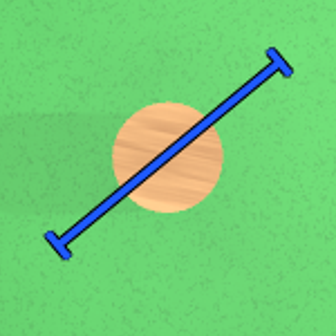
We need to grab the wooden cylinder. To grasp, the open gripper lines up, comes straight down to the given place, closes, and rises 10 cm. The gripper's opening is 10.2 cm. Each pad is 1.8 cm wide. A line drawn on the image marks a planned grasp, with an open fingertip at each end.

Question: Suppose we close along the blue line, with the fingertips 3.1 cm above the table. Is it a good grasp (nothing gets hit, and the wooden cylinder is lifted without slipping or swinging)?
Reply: Yes.
